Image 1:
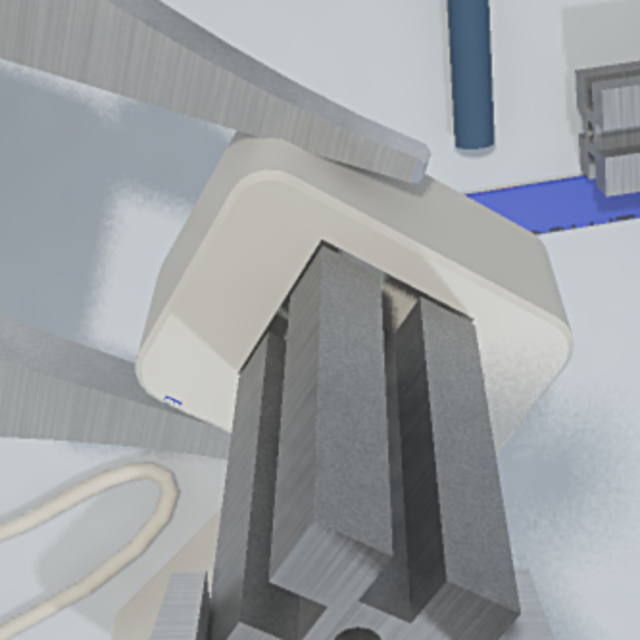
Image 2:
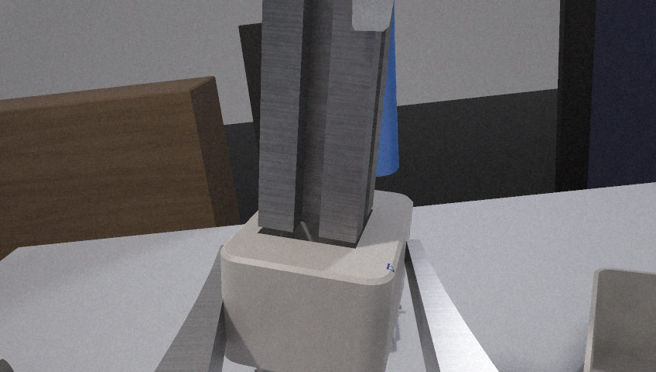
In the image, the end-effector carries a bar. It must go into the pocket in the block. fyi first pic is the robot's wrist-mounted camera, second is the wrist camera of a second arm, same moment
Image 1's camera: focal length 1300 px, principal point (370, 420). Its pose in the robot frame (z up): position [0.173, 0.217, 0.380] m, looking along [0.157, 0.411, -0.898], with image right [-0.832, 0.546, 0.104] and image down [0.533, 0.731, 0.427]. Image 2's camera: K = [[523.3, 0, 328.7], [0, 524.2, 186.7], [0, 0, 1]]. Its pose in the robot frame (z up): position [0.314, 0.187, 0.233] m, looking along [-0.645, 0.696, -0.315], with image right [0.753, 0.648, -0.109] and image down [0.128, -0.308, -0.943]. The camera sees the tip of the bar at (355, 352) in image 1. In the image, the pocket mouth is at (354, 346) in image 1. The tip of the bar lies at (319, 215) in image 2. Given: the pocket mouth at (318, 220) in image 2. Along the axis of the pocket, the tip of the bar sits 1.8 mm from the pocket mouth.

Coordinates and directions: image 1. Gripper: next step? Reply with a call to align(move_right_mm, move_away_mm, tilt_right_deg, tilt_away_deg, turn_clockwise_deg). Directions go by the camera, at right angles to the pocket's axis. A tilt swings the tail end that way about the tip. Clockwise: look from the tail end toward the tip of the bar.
align(-0.1, 0.0, 0, -1, 0)

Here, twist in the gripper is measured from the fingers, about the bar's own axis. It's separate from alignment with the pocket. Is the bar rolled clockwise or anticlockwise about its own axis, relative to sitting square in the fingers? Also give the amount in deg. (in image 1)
30.7 degrees clockwise
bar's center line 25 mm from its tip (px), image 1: (356, 434)
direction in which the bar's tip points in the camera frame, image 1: [-0.01, -0.57, 0.82]
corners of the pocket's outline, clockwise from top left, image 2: (288, 197), (373, 209), (355, 248), (257, 233)
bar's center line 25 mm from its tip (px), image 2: (323, 140)
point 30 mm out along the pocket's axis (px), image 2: (322, 129)
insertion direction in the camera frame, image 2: [-0.05, 0.93, 0.36]
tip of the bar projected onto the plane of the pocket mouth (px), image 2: (318, 220)
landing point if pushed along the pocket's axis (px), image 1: (355, 346)
